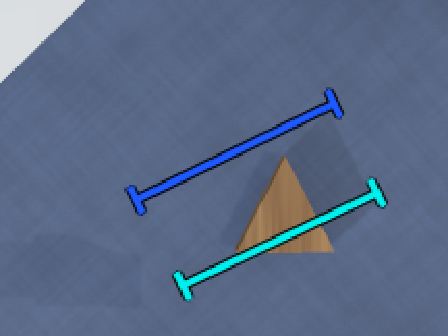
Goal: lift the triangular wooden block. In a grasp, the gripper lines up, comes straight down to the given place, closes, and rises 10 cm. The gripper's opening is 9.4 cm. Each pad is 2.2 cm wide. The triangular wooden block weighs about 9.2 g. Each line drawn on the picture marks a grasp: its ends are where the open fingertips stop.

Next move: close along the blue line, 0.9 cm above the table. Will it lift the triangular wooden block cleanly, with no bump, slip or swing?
No.
